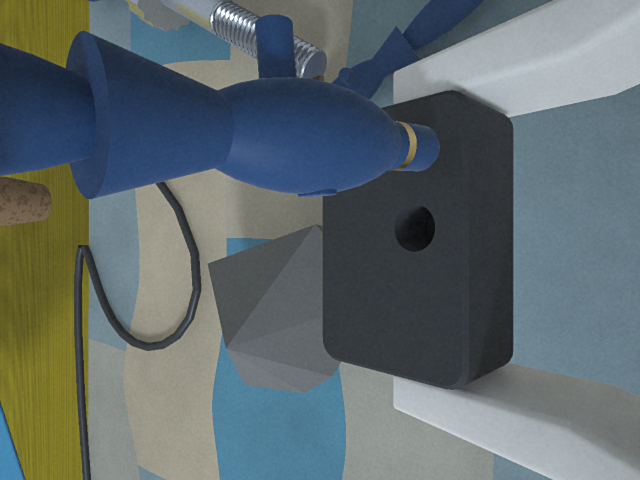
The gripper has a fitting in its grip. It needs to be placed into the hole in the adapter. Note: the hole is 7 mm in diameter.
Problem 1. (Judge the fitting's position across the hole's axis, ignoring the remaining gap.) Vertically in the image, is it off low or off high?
High
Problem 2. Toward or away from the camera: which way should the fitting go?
Away from the camera
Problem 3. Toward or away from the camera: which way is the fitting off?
Toward the camera
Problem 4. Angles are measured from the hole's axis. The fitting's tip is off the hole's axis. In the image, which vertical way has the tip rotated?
Up
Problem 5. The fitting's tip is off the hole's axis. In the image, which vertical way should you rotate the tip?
Down
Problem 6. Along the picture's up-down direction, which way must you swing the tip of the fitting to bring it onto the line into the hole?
Downward
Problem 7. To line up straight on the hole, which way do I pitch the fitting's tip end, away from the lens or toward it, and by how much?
Away from the lens, 2°
